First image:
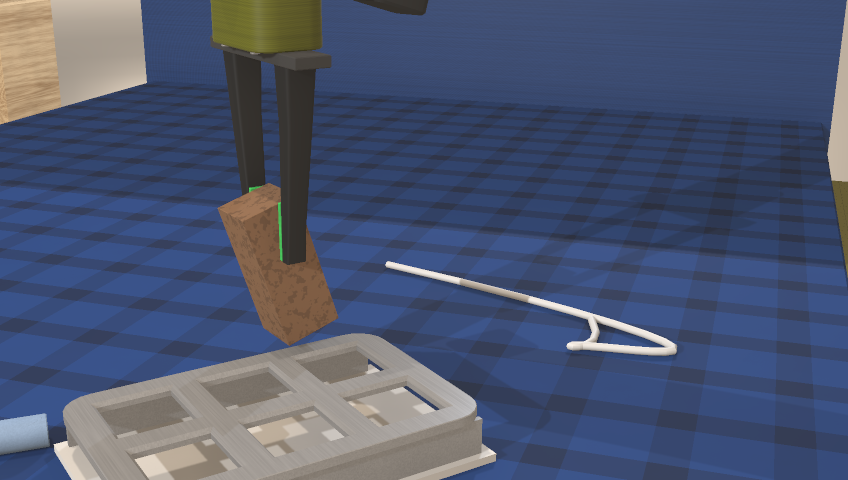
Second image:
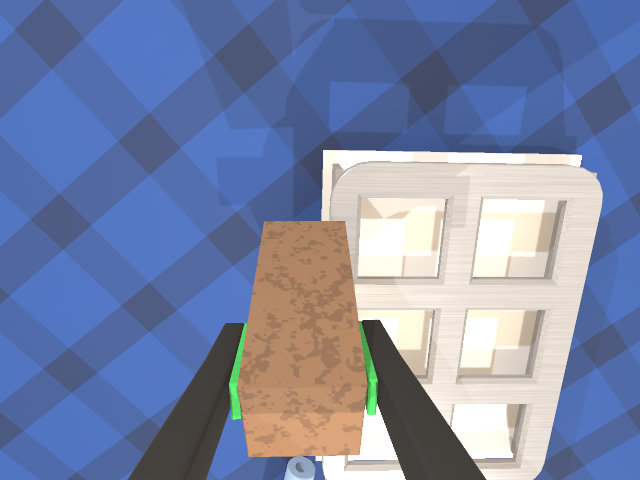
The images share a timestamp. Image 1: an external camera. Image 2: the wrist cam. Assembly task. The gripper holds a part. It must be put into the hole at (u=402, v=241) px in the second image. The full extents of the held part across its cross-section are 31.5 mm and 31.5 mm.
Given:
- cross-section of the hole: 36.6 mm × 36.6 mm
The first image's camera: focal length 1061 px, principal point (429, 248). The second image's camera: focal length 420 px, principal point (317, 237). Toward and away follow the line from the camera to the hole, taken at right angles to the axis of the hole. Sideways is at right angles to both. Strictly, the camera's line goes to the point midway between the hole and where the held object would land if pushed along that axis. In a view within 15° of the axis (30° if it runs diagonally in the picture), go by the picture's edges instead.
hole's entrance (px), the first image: (342, 361)
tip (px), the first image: (300, 323)
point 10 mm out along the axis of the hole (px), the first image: (342, 343)
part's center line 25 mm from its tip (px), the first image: (286, 284)
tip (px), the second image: (305, 253)
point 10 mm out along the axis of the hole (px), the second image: (408, 248)
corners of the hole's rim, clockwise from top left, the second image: (362, 198), (449, 199), (440, 280), (358, 280)
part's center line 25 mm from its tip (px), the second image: (304, 294)
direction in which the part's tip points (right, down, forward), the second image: [-0.02, -0.56, 0.83]
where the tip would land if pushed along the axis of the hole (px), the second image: (304, 247)
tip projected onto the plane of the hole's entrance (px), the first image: (301, 336)
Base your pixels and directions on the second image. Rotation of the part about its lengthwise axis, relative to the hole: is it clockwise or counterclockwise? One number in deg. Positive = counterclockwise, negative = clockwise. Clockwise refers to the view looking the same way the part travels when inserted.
+1
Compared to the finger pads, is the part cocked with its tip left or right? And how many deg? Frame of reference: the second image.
1° right
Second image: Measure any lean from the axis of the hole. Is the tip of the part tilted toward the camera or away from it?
toward
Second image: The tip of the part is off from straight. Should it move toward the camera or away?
away
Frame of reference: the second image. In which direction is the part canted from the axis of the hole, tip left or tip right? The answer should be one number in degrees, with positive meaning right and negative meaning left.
+7
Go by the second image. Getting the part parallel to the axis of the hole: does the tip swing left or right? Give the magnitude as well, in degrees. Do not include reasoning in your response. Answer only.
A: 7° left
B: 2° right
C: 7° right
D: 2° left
A
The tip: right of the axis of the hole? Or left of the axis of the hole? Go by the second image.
left
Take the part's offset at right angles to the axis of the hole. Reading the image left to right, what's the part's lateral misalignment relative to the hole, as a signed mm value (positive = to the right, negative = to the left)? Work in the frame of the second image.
-39.8 mm
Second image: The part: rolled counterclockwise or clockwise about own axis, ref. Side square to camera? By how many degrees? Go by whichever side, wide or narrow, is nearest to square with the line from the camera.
1° counterclockwise
